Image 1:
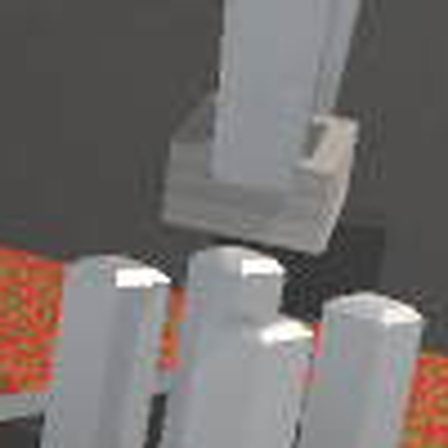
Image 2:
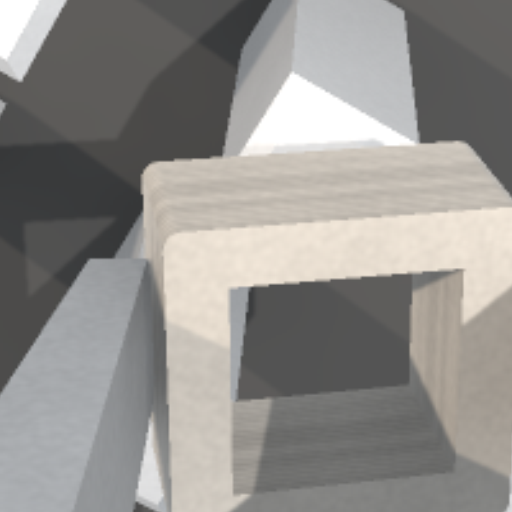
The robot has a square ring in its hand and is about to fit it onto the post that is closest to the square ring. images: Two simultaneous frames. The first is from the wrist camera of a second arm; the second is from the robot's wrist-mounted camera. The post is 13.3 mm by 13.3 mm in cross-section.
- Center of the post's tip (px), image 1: [260, 316]
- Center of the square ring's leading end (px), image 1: [256, 209]
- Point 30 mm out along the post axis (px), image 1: [291, 137]
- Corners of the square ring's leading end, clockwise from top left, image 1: [198, 167], [346, 197], [321, 256], [159, 222]
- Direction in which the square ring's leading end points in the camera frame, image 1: [-0.10, 0.87, 0.48]
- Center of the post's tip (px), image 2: [317, 177]
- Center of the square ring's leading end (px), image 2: [309, 301]
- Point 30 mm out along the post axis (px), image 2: [311, 336]
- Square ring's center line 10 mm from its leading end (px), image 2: [335, 359]
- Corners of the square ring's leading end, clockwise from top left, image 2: [141, 161], [472, 138], [459, 426], [152, 457]
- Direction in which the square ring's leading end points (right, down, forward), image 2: [-0.20, -0.40, 0.90]
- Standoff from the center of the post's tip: 17.4 mm
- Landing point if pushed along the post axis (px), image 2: [312, 214]
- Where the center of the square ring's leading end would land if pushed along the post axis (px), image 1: [239, 311]

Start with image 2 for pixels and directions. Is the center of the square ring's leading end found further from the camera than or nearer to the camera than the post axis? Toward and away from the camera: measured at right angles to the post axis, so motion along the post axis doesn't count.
Further

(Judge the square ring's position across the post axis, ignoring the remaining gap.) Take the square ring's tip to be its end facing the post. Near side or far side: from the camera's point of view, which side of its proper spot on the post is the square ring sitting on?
Far side

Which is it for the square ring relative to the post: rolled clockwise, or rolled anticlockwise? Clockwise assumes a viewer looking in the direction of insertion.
Anticlockwise

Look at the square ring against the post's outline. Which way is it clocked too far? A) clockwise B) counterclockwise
B

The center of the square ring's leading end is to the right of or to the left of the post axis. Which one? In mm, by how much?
Left, 0.2 mm

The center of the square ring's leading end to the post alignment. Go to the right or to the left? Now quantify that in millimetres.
Right, 0.2 mm

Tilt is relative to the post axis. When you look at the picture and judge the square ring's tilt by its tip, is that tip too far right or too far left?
The tip is too far left.

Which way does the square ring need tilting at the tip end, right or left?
Right
